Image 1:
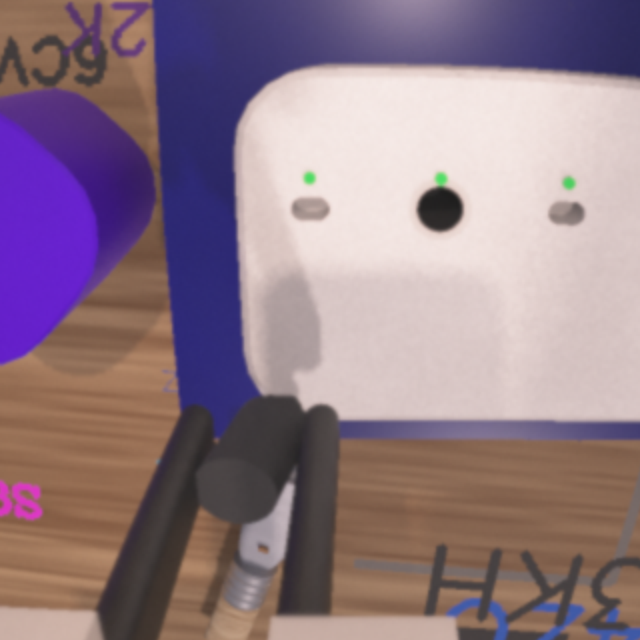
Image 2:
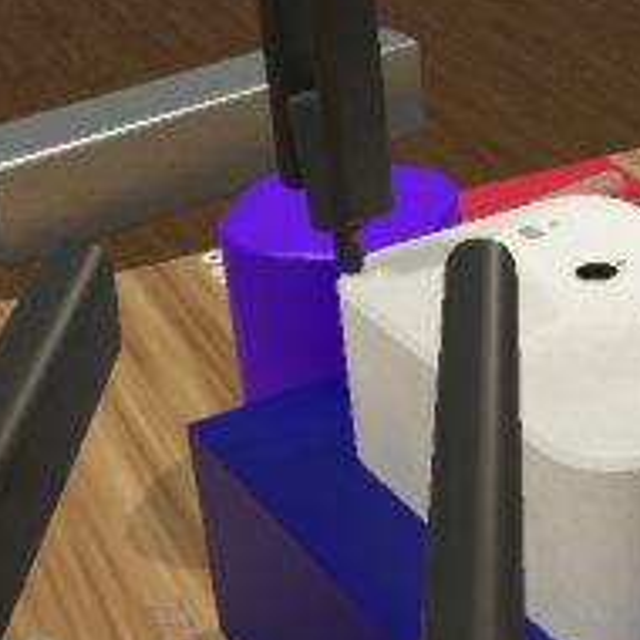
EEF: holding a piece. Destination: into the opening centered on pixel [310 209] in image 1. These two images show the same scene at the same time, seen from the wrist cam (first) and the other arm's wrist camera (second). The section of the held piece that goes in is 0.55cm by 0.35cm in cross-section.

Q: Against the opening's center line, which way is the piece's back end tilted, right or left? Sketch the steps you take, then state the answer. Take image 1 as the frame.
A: Tip at (287, 402)
20 mm back along its center line: (252, 461)
If it were straight, that would be at (275, 461)
The difference has a component of 22.6 px left
At about 7.25 px/mm, that's 22.6 / 7.25 = 3.1 mm
Its back end leans asin(3.1 / 20) = 9° that way, so its tip points right
Answer: left

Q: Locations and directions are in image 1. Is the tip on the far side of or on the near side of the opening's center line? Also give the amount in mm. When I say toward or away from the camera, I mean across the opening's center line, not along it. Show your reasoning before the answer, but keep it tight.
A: Image 1: tip at (287, 402), opening at (310, 209)
Image 2: tip at (352, 271), opening at (531, 232)
Let g be the gap along the axis, d the offset away from image 1's camera, and s the offset to the right in image 1
s ≈ 3.4 mm
In image 1 it looks 30.0 mm out along the axis: 0.2 g + 0.98 d - 0.07 s = 30.0
In image 2 it looks -4.6 mm out along the axis: 0.91 g - 0.12 d - 0.39 s = -4.6
Solving: g = 0.5 mm, d = 30.8 mm
Answer: 30.8 mm to the far side

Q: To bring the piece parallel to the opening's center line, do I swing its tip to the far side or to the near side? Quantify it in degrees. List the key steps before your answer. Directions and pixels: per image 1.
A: If it were straight, the piece would be seen about 25° from end-on
It's seen about 28° from end-on
Its back end leans 28 - 25 = 3° to the far side, so its tip points to the near side
Answer: 3 degrees to the far side
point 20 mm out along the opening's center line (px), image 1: (300, 239)
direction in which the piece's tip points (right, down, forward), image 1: [0.16, -0.46, 0.87]
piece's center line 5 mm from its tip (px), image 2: (346, 241)
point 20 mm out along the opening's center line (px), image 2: (524, 117)
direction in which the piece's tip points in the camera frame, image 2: [0.14, 0.93, 0.34]
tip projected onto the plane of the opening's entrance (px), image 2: (352, 274)
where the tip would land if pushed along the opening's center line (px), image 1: (287, 400)

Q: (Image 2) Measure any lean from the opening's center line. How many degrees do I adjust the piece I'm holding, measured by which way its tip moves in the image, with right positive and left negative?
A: -4°

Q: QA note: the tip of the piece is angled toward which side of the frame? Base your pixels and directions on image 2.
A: Right

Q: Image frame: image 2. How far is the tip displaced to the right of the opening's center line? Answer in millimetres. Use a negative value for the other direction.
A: -29.2

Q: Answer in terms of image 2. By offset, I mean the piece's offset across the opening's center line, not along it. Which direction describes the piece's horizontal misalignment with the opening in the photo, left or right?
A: Left
